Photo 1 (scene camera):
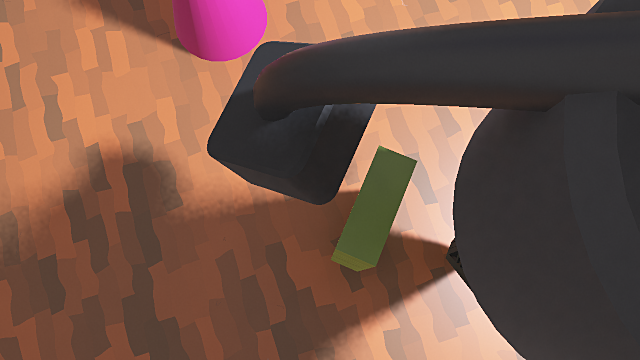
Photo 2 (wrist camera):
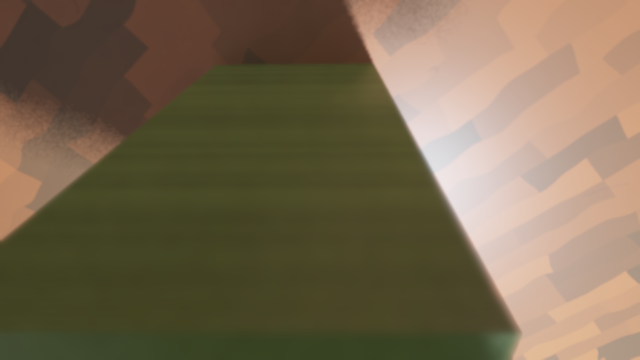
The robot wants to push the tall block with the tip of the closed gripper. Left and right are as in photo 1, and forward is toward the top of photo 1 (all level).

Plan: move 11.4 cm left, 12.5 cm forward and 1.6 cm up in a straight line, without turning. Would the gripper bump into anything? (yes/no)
yes
